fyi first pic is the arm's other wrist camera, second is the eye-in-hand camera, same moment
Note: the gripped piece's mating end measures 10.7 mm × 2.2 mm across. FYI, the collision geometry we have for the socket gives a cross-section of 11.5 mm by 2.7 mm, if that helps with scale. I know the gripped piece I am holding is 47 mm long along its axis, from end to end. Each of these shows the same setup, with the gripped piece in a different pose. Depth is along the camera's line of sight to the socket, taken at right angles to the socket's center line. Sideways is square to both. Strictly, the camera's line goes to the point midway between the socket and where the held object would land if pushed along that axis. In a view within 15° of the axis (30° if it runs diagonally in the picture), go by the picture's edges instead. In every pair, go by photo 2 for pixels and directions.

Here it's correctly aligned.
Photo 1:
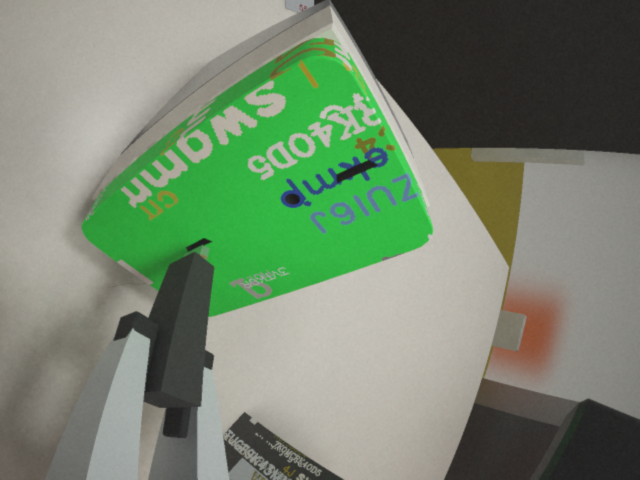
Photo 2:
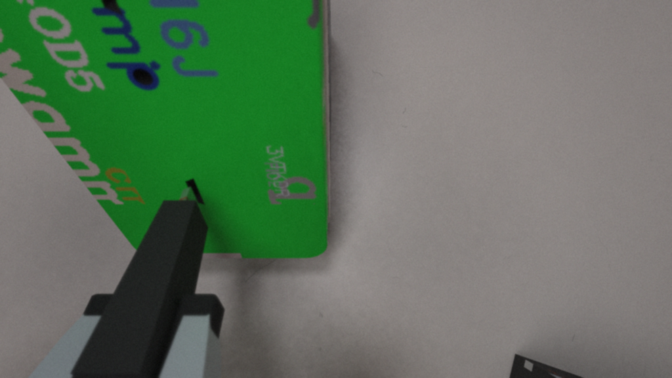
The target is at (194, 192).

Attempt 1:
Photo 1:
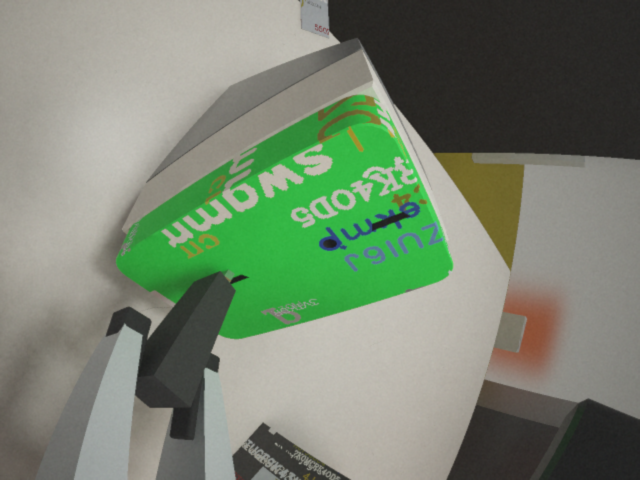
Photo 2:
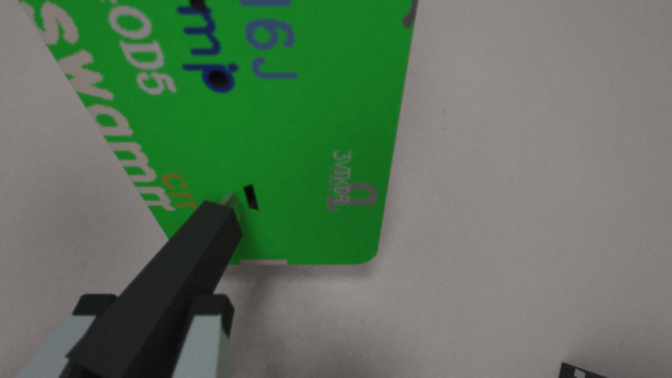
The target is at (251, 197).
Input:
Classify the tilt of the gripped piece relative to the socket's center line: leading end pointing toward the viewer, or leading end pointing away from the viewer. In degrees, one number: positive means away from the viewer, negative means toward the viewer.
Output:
-6.5
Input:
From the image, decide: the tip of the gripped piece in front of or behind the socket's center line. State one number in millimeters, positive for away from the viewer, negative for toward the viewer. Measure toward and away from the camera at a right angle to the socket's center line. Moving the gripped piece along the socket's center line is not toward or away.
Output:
+3
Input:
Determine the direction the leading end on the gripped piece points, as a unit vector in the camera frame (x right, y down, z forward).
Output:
[0.32, -0.71, 0.63]

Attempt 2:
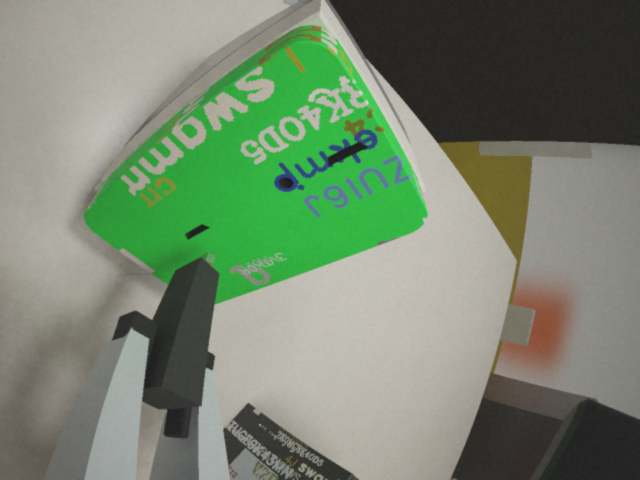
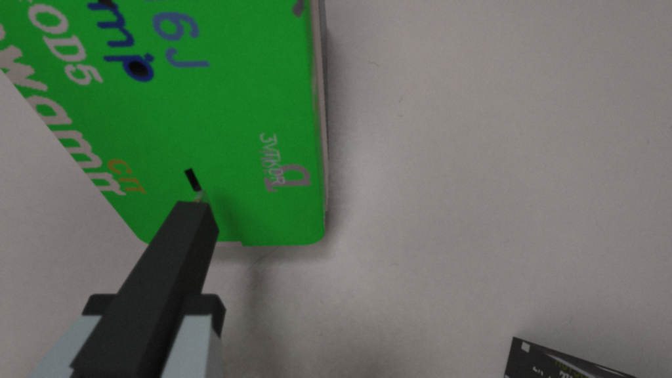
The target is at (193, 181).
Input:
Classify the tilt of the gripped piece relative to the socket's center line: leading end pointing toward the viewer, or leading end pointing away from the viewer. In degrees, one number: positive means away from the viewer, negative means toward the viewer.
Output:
+0.2
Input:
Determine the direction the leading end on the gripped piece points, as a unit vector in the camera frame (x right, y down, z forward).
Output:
[0.09, -0.72, 0.69]

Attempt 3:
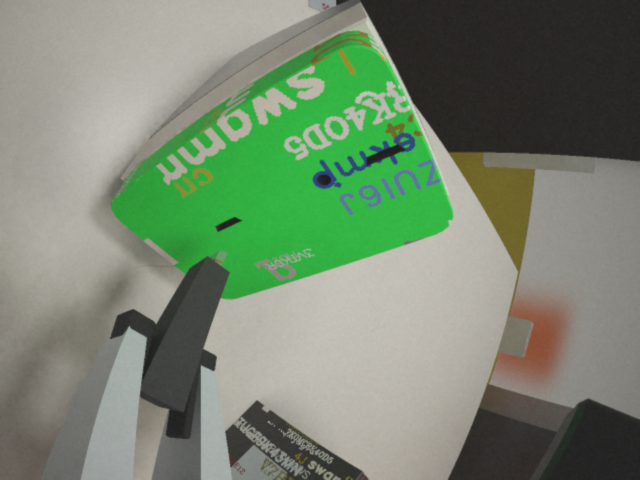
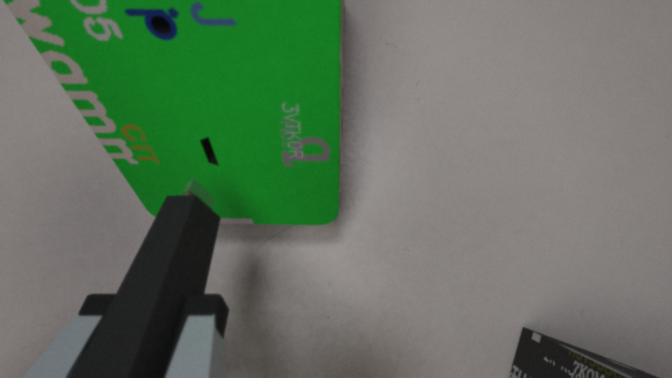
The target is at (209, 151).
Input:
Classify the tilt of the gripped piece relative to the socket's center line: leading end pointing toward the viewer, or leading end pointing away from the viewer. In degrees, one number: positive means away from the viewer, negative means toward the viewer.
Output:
-10.2
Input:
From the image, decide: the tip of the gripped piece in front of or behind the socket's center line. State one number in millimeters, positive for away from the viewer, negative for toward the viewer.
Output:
+1
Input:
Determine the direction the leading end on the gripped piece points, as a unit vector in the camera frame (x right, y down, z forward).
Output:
[0.11, -0.85, 0.51]

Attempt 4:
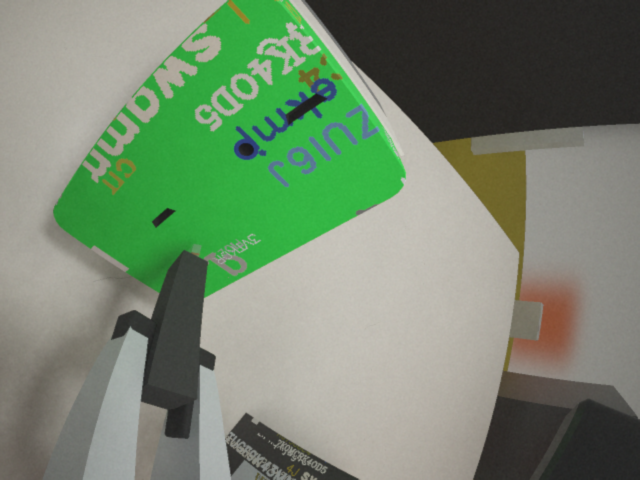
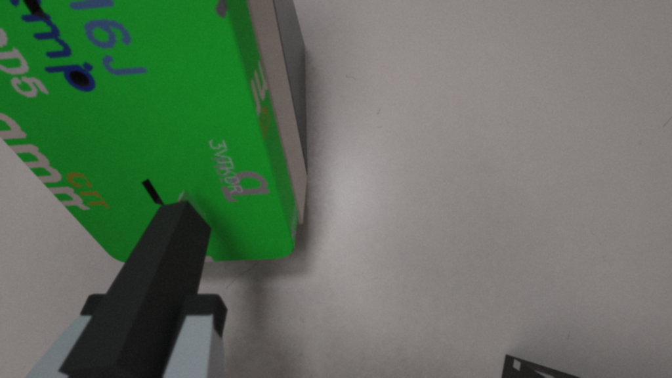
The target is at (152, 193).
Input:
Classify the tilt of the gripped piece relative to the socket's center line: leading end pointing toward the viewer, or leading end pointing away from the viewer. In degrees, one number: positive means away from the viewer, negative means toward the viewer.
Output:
0.0
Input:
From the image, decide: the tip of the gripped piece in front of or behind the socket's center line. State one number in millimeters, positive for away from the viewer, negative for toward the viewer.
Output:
-8
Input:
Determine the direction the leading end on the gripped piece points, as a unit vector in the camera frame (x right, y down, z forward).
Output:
[0.01, -0.71, 0.71]
